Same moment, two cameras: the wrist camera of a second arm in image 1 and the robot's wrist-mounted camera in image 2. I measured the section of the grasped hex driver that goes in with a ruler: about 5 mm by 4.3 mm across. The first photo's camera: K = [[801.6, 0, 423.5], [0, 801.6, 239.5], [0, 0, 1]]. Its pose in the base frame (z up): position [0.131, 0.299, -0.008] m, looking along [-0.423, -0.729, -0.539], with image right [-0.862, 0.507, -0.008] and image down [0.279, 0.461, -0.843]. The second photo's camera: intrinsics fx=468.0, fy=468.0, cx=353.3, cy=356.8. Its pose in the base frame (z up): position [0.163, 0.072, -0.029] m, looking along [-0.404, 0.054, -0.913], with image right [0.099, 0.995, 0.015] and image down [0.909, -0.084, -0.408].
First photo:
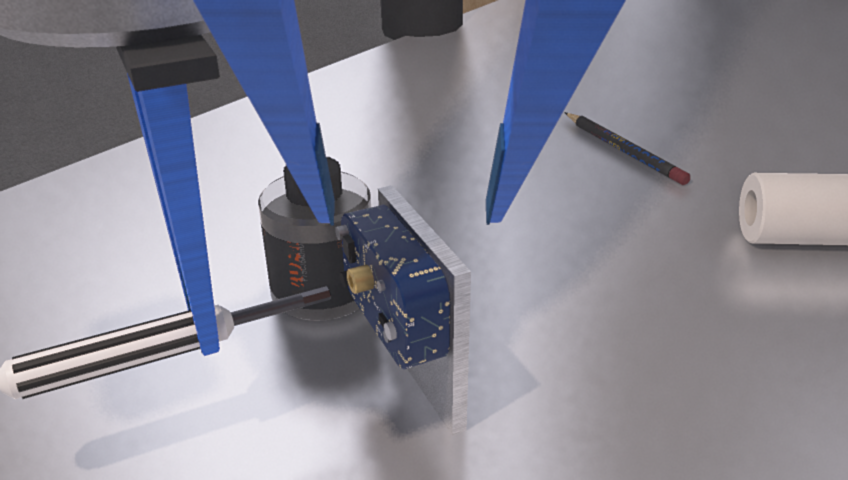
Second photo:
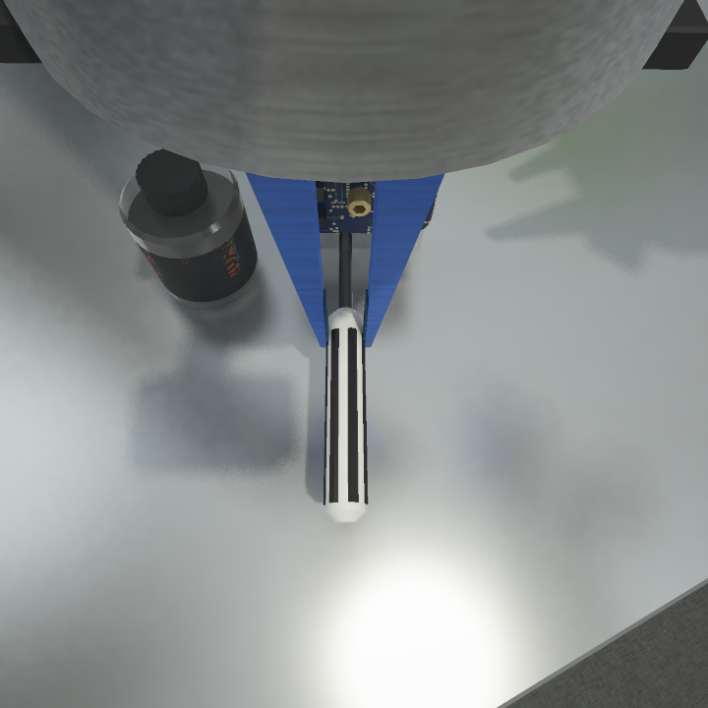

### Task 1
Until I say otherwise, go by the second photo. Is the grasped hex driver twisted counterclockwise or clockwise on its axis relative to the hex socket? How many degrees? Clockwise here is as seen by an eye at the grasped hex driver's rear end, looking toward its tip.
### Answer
0 deg

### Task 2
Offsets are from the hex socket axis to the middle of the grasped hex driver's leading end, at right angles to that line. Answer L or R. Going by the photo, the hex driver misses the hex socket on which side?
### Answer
L

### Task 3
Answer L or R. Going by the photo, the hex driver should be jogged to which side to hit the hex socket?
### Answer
R

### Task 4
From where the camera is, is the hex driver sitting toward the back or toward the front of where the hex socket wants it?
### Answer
back

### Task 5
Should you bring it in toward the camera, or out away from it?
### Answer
In toward the camera
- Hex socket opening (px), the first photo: (351, 281)
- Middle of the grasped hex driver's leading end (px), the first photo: (329, 292)
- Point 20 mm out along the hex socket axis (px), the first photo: (296, 296)
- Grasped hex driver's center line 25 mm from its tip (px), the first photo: (260, 311)
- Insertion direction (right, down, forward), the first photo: [0.90, -0.24, 0.36]
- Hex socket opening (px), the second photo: (359, 209)
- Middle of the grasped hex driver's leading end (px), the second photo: (345, 233)
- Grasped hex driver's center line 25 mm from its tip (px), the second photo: (345, 287)
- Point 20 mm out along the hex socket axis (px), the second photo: (360, 251)
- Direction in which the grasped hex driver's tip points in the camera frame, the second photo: [-0.01, -0.91, 0.41]
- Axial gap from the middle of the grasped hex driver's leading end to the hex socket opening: 6.7 mm
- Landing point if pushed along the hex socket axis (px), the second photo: (345, 220)
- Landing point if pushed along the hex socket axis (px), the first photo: (346, 287)

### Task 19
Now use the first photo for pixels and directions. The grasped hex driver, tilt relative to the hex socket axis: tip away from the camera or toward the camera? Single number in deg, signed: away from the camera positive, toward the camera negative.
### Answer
0
